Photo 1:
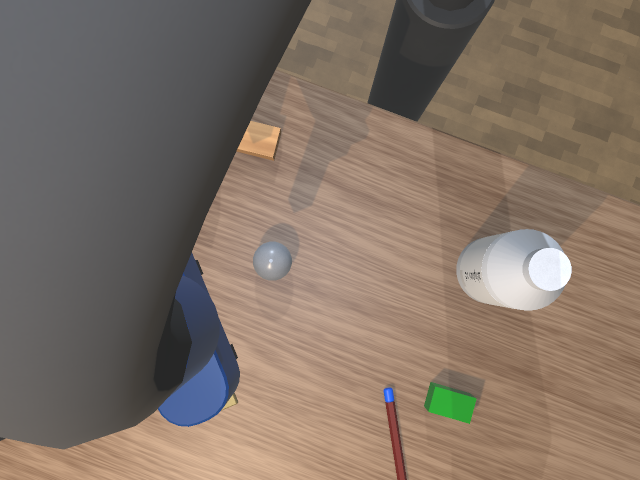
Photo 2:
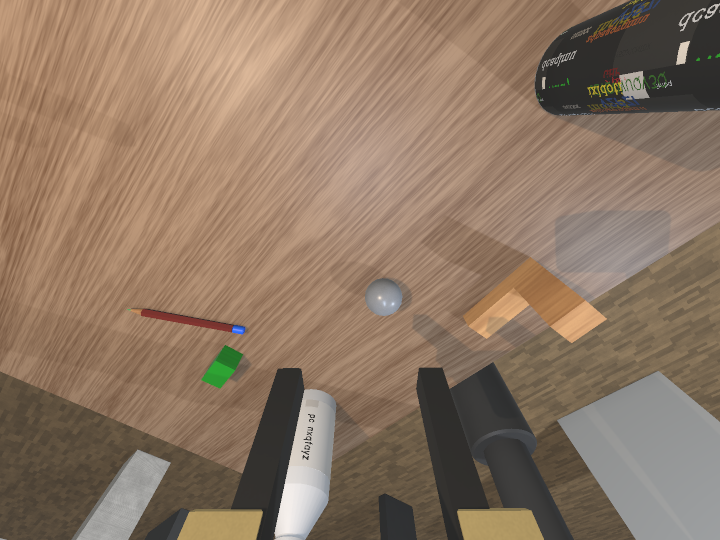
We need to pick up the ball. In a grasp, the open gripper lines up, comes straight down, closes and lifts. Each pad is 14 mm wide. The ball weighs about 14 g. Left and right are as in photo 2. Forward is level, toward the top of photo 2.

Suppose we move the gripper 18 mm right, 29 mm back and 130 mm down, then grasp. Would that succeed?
No

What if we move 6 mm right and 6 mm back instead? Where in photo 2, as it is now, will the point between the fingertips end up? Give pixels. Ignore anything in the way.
(372, 384)

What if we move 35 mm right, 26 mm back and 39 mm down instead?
(416, 354)
